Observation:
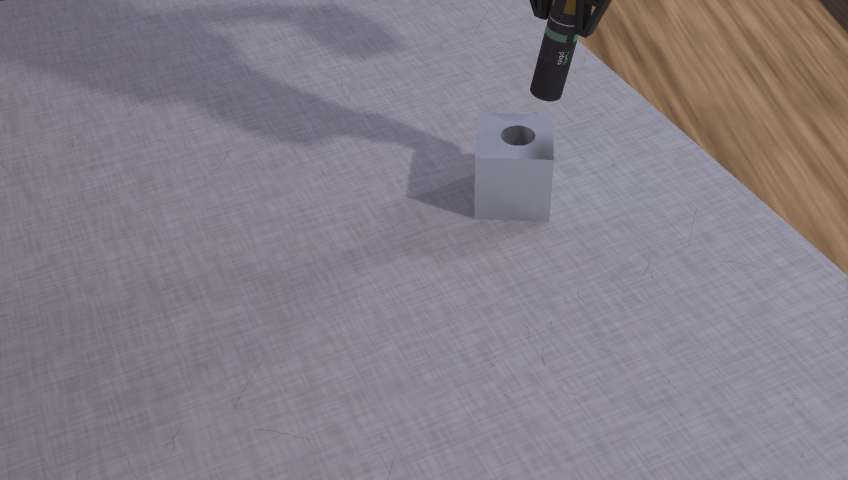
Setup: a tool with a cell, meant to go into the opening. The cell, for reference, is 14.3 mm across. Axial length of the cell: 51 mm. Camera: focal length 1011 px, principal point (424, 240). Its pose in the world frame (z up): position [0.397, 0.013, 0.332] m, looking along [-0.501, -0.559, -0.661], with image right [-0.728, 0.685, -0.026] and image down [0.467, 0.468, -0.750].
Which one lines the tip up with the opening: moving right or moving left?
left
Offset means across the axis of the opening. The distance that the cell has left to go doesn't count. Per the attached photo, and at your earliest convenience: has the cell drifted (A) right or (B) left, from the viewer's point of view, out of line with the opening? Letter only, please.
A
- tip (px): (545, 92)
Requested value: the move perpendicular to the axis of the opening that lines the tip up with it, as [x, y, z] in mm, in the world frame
[16.2, -0.9, 0.0]
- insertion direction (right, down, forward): [0.03, 0.75, 0.66]
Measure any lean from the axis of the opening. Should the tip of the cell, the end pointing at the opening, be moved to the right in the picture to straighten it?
Yes
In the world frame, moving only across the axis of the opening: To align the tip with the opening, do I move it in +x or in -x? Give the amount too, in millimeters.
+x, 16.2 mm
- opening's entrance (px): (517, 135)
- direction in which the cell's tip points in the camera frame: [-0.15, 0.74, 0.65]
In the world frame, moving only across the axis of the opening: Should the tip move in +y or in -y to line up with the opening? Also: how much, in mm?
-y, 0.9 mm
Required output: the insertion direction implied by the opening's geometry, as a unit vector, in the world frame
[0.00, 0.00, -1.00]
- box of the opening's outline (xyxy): [500, 125, 535, 145]
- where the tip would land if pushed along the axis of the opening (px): (543, 121)
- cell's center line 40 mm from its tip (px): (567, 12)
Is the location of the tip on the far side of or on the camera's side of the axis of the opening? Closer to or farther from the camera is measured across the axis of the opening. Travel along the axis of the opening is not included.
far side
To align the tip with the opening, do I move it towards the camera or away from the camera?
towards
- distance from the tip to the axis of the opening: 16.3 mm
